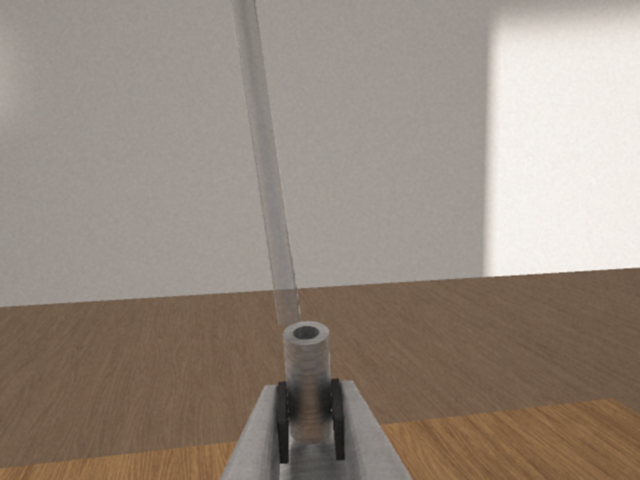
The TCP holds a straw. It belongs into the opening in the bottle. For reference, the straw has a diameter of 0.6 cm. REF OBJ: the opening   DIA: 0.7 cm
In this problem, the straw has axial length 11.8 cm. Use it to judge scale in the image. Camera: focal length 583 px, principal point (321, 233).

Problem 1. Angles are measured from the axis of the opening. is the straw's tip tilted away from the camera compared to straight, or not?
no
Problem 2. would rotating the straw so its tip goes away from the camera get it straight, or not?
yes
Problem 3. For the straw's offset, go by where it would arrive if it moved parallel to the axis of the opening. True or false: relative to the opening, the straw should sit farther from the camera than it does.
False
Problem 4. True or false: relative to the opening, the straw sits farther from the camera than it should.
True
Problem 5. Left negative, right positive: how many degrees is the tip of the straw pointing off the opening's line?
4.8°
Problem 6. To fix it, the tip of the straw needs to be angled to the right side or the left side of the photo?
It needs to be angled to the left side.
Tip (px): (289, 321)
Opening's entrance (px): (306, 332)
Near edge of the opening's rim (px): (306, 339)
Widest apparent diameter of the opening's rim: 27 px
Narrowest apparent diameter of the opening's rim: 14 px
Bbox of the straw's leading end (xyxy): [278, 317, 301, 325]
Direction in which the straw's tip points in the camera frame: [0.13, 0.97, 0.18]
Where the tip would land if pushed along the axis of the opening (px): (290, 331)
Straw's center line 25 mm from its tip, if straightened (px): (284, 231)
